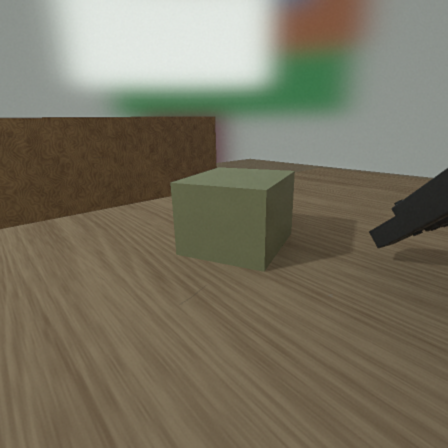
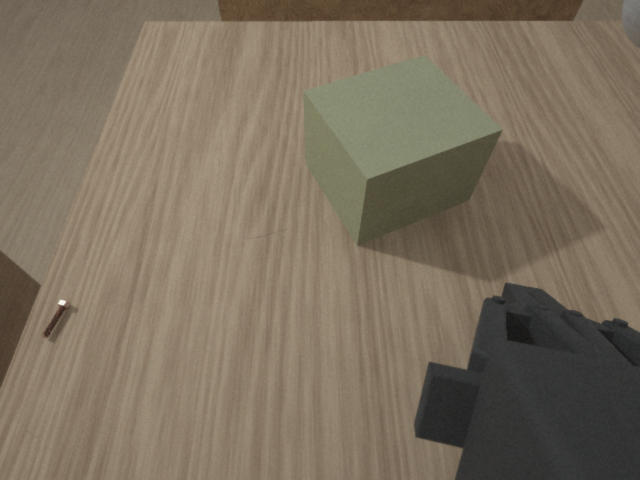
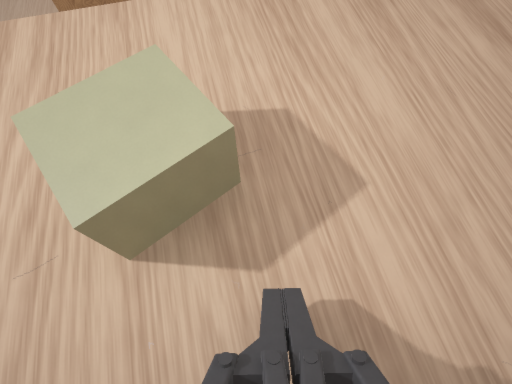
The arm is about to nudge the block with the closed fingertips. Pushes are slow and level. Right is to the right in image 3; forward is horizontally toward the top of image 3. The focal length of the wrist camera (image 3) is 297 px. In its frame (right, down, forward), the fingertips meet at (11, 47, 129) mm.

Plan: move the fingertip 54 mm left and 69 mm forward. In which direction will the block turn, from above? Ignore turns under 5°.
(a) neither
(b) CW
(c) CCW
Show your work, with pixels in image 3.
The push goes from (281, 299) to (175, 162).
In image 3, it goes mostly up.
The center of mass is at (142, 154). Projected to the push's height, it's at (149, 164).
The push's line passes right of the center of mass.
Pushing up, right of the center of mass, turns it counterclockwise.
Answer: c

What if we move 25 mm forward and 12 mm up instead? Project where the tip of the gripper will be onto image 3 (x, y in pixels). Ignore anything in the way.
(281, 235)
